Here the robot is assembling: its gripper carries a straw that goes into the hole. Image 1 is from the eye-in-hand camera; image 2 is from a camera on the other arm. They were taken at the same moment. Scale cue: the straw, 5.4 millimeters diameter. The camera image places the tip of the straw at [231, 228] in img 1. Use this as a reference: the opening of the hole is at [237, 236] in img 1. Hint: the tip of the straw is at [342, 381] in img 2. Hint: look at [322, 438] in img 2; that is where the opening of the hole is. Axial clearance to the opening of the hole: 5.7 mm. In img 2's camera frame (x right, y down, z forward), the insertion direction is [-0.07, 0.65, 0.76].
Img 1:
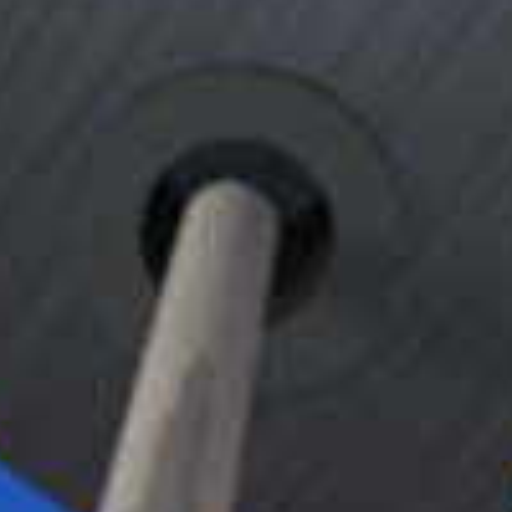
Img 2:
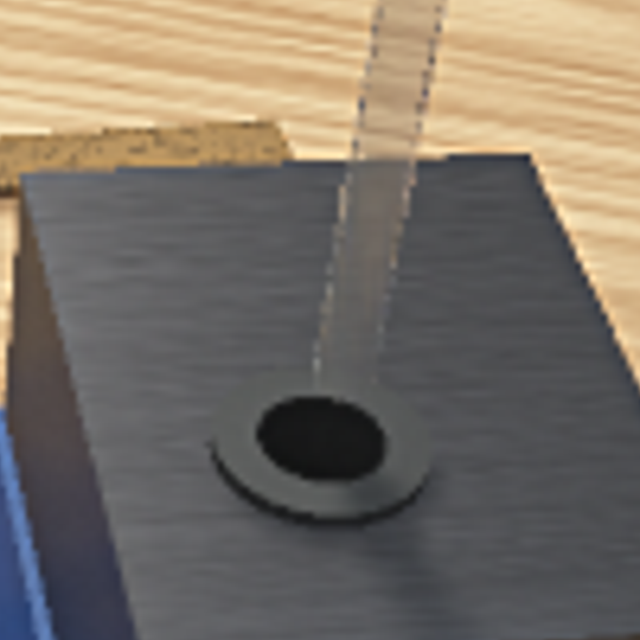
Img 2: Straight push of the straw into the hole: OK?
Yes. It's lined up and straight, so slide it straight in.
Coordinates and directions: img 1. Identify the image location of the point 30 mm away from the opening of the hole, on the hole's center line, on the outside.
[222, 360]
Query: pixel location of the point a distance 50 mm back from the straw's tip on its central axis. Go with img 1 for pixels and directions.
[177, 462]
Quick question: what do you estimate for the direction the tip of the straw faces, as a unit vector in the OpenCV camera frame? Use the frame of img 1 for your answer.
[-0.01, -0.38, 0.92]
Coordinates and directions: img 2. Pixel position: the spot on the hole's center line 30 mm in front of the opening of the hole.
[378, 160]
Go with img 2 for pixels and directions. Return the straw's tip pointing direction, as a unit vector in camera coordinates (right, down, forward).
[-0.06, 0.66, 0.75]
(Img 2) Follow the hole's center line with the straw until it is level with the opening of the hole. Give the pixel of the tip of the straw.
[332, 429]
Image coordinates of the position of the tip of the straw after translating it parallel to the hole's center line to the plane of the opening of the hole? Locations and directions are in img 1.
[233, 208]
